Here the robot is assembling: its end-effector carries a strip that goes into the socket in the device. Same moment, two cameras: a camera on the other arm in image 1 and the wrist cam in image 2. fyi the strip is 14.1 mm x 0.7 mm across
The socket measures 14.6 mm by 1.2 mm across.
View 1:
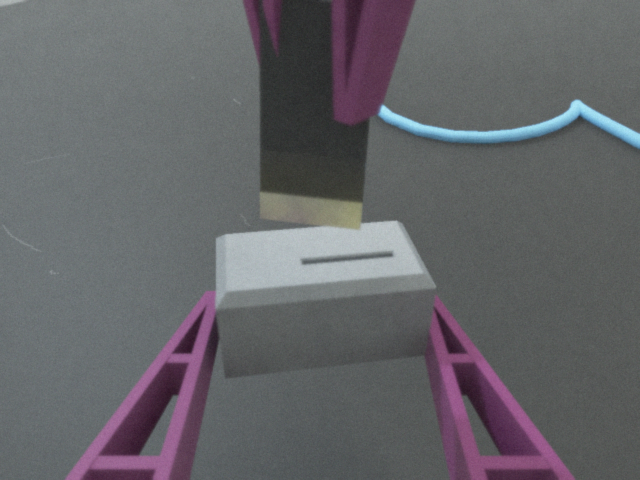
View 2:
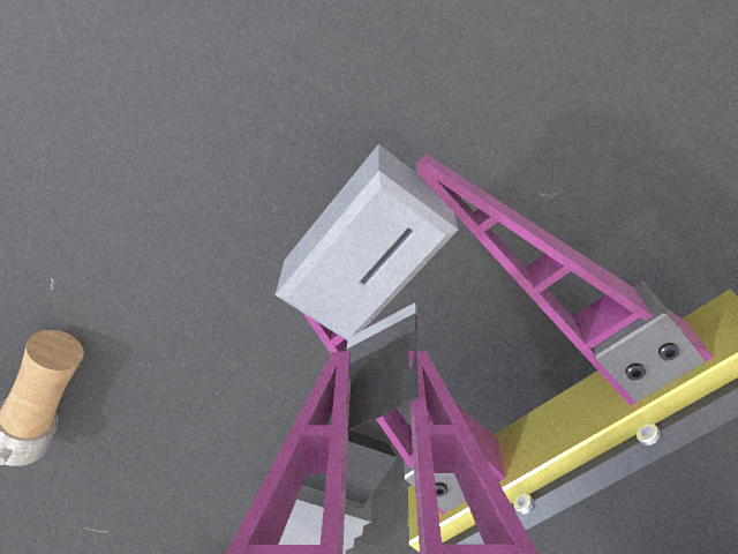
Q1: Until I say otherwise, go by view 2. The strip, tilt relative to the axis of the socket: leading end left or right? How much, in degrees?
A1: Right, 3°
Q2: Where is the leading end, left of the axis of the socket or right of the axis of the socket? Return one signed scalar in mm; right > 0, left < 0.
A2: -1
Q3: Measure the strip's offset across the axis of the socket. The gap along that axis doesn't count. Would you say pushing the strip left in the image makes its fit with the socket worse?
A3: Yes
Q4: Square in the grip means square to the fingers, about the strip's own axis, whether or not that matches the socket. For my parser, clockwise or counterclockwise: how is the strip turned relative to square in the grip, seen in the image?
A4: counterclockwise
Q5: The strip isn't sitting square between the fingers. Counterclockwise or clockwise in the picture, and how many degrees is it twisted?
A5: Counterclockwise, 32°
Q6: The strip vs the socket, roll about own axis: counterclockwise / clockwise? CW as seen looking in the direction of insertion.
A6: Clockwise
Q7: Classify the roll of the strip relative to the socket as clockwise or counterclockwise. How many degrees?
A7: Clockwise, 19°
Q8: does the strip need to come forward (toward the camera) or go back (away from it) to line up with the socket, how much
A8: forward, 8 mm
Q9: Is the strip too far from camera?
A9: Yes
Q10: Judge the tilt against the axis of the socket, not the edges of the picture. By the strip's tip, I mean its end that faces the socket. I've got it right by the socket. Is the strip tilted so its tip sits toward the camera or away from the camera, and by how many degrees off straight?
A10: Tip away from the camera, 7°
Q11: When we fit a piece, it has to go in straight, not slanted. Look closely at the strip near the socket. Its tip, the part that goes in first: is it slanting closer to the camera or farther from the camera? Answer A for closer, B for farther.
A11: B
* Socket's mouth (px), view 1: (348, 257)
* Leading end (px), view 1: (310, 223)
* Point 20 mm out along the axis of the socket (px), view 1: (353, 138)
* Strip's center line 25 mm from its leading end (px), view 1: (317, 31)
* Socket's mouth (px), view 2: (386, 257)
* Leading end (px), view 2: (382, 322)
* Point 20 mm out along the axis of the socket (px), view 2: (388, 318)
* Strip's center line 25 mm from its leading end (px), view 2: (374, 404)
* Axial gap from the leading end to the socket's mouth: 10 mm
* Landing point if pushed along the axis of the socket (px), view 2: (381, 293)
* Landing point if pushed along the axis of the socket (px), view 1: (310, 277)
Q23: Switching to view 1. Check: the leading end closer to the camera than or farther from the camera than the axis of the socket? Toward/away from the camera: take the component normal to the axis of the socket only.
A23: Closer
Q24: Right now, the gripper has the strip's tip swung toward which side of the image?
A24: Left
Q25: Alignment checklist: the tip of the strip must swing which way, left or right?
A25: right
